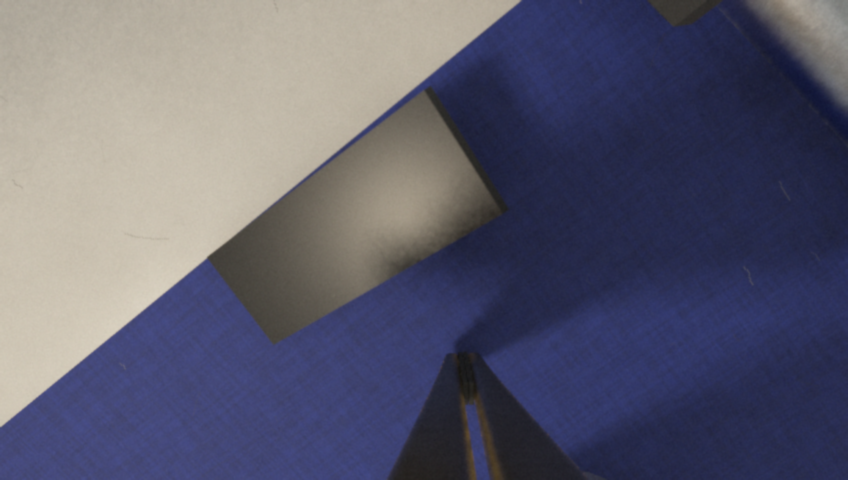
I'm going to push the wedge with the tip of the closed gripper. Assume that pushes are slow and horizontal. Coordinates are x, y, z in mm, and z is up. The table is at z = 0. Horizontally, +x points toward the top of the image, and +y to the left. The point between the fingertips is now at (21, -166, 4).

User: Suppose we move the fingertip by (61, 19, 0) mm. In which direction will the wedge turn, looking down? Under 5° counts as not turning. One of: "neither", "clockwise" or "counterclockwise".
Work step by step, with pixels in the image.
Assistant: The push goes from (462, 361) to (405, 177).
In the image, it goes mostly up.
The center of mass is at (375, 211).
The push's line passes right of the center of mass.
Pushing up, right of the center of mass, turns it counterclockwise.
Answer: counterclockwise
